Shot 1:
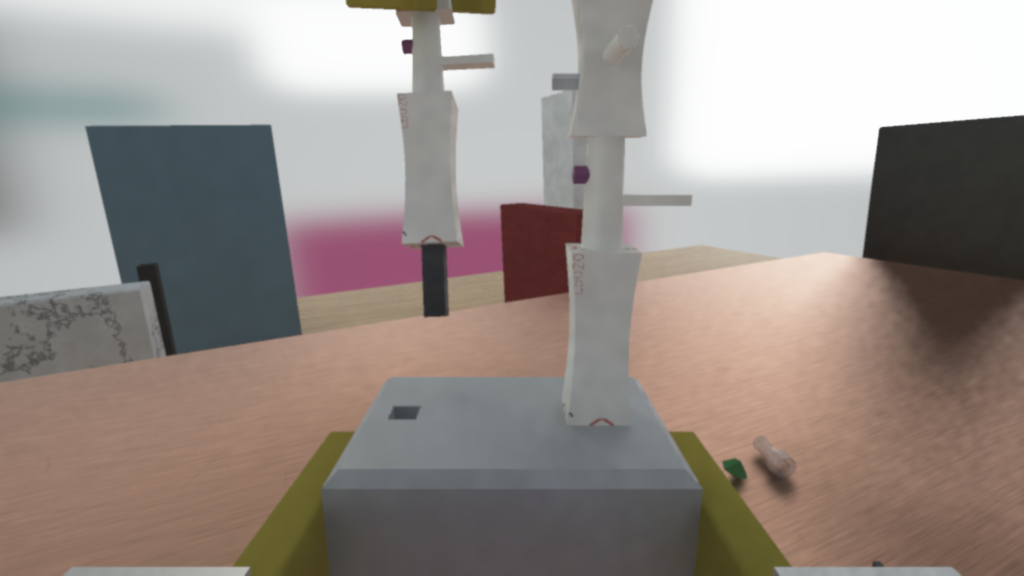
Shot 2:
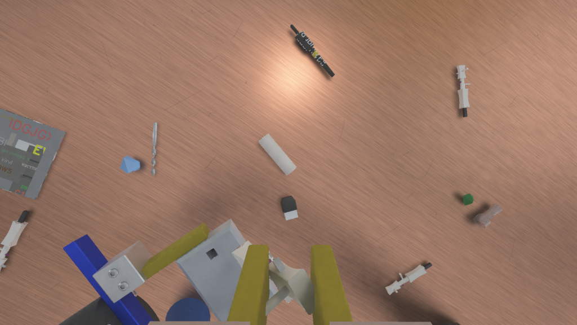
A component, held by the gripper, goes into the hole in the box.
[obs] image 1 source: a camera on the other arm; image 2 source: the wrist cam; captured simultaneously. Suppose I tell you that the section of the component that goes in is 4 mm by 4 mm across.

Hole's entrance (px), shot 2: [212, 253]
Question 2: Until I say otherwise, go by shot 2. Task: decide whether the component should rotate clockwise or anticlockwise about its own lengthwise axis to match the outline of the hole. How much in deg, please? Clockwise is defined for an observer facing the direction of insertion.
1.2 deg anticlockwise
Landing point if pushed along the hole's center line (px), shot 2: [238, 243]
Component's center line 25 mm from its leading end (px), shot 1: [431, 181]
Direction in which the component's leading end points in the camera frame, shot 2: [-0.39, 0.15, 0.91]
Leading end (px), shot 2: [239, 251]
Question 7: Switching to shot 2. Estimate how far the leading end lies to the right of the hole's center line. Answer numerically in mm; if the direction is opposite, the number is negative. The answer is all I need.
+13.3
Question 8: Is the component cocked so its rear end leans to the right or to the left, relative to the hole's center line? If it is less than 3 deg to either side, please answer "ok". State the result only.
Right
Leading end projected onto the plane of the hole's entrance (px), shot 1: [438, 377]
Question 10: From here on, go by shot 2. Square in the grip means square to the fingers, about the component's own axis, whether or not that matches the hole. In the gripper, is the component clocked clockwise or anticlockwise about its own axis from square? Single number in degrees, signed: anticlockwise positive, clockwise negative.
+34.6
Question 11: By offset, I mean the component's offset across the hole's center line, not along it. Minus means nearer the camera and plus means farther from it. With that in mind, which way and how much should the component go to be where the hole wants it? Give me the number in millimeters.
+5.6 mm
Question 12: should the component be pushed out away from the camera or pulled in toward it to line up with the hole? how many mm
pushed out away from the camera, 5.6 mm
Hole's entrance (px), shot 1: [404, 412]
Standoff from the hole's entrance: 11.9 mm
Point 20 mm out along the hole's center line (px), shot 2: [208, 269]
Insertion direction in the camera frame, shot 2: [-0.19, -0.03, 0.98]
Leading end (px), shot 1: [436, 316]
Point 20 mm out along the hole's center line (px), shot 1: [397, 292]
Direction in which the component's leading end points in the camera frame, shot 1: [0.04, 1.00, -0.03]
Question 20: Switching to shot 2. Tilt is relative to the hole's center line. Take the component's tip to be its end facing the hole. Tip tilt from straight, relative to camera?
11.5° away from the camera.
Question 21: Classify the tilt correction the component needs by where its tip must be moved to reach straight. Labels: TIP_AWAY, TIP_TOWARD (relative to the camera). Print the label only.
TIP_TOWARD
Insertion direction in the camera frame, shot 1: [0.00, 0.97, 0.24]
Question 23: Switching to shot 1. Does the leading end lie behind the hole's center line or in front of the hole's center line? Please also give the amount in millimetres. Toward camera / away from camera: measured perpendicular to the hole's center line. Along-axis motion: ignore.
13.0 mm behind
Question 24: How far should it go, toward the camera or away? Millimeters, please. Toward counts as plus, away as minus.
+13.0 mm
